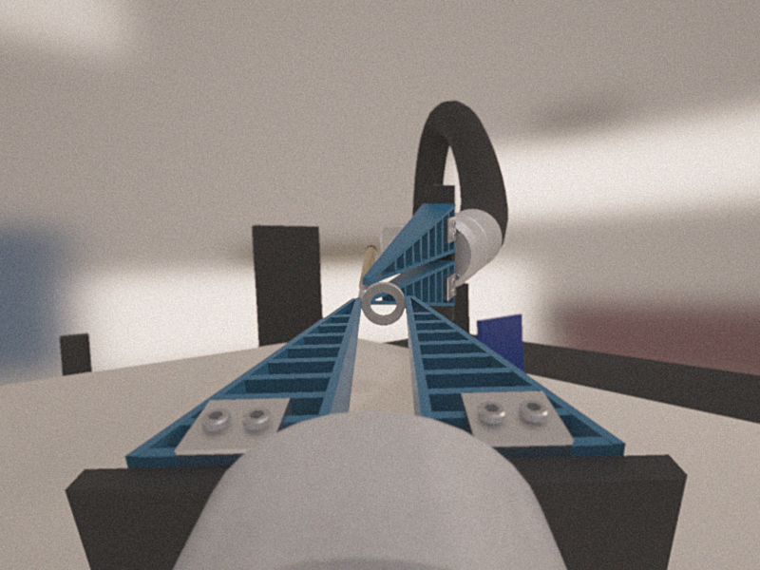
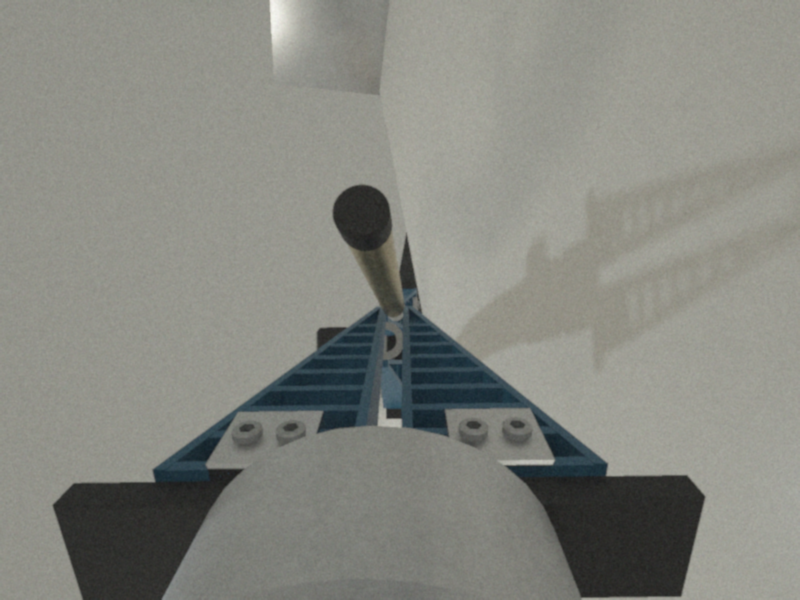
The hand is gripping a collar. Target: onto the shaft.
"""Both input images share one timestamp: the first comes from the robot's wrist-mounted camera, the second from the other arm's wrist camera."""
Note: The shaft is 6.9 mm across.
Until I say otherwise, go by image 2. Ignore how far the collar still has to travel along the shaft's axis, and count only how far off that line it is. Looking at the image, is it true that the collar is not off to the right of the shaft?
Yes
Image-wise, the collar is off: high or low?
Low
